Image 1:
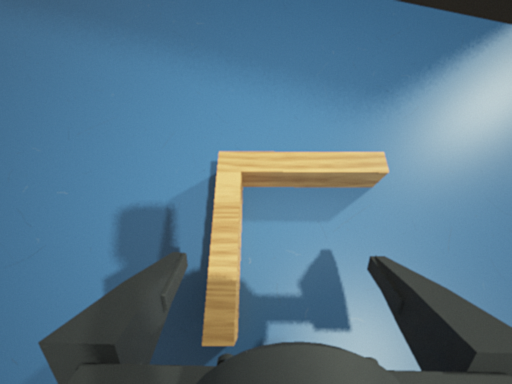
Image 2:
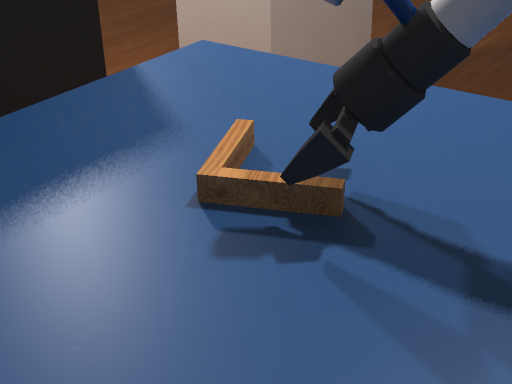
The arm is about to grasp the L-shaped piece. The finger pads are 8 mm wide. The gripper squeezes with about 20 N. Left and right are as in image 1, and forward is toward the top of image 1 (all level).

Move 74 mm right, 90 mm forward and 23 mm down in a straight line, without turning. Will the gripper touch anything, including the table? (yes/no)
yes
